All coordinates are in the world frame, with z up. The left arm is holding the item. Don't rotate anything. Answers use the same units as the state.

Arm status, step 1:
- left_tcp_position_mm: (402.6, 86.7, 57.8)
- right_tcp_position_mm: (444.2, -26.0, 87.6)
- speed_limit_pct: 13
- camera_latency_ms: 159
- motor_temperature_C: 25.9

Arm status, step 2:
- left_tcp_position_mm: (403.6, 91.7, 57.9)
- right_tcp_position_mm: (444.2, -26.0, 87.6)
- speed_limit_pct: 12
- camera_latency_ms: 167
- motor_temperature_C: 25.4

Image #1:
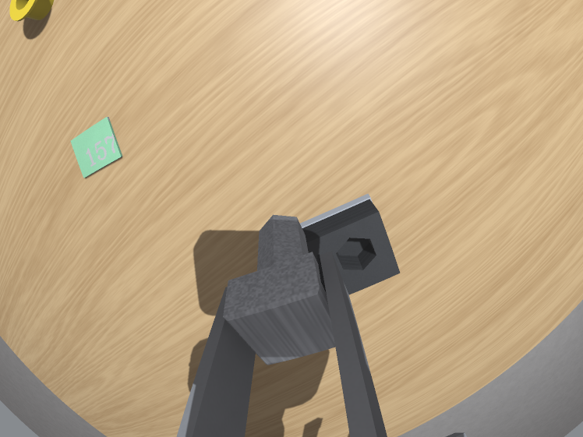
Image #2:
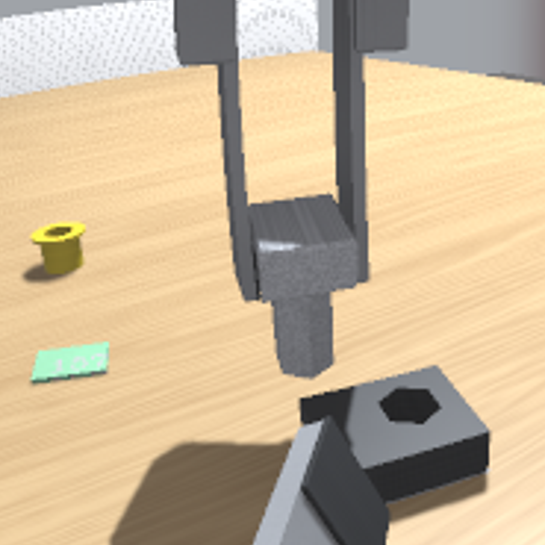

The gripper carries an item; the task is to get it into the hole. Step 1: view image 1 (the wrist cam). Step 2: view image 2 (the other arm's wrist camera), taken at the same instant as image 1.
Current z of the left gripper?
57.9 mm
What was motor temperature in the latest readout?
25.4 C
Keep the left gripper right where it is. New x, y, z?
(403.6, 91.7, 57.9)
